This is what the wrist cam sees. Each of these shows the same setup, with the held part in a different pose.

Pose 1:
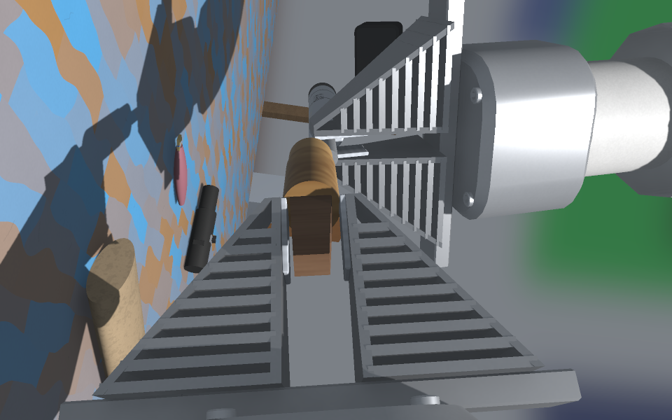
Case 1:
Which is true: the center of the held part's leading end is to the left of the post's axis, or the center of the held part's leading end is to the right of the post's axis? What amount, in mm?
left, 6 mm
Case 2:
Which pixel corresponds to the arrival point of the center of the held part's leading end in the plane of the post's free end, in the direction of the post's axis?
(310, 158)
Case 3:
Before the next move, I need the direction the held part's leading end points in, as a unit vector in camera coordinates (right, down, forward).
[-0.05, -0.40, 0.91]

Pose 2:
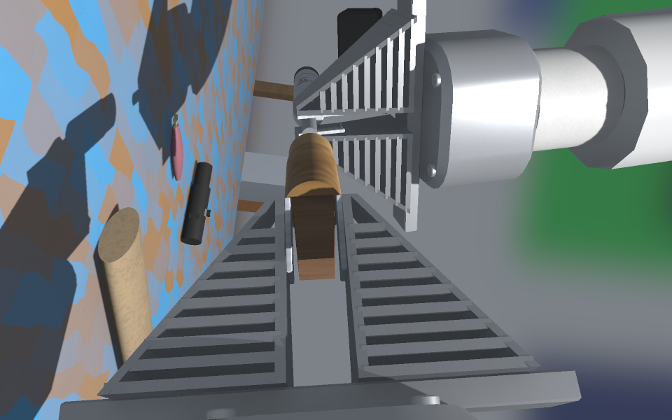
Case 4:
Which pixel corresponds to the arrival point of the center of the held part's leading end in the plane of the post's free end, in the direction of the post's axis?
(309, 126)
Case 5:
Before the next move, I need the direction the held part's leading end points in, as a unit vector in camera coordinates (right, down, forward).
[-0.06, -0.44, 0.90]

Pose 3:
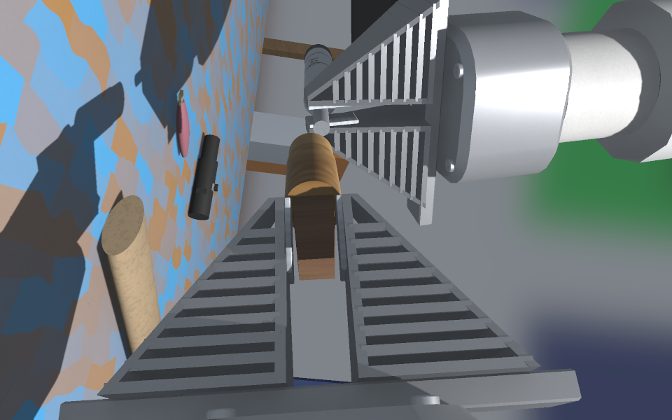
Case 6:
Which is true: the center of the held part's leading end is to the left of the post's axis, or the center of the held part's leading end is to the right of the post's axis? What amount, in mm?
left, 4 mm
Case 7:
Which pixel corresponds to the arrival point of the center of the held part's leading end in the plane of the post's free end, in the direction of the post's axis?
(310, 131)
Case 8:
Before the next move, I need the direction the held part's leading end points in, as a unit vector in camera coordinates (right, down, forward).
[-0.06, -0.44, 0.90]

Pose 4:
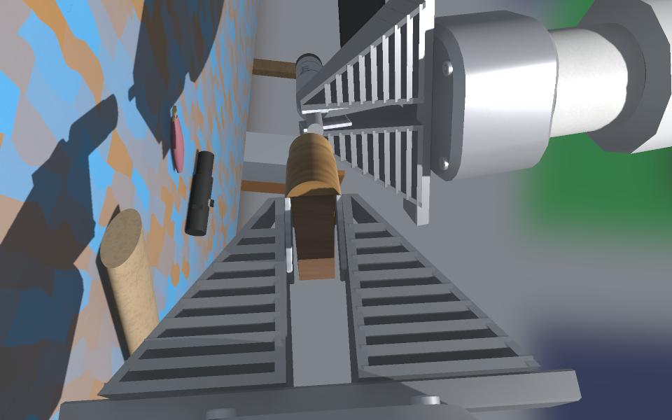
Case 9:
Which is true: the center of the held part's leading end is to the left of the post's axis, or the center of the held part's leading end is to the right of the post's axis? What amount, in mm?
left, 2 mm
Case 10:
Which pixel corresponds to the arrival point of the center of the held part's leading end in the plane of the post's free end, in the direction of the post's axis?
(309, 131)
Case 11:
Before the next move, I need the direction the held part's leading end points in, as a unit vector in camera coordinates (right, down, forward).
[-0.06, -0.44, 0.90]

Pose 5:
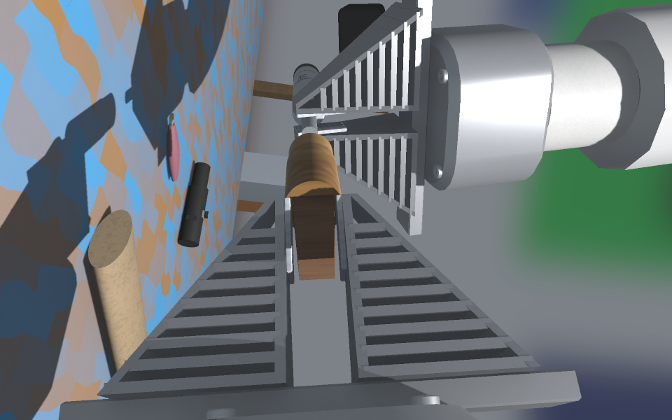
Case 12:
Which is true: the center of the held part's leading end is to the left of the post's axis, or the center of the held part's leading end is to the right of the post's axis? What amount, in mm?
0 mm
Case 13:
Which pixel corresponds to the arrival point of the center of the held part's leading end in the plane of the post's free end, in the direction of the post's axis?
(309, 134)
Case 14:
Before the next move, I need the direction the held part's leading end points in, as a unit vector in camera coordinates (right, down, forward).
[-0.06, -0.44, 0.90]
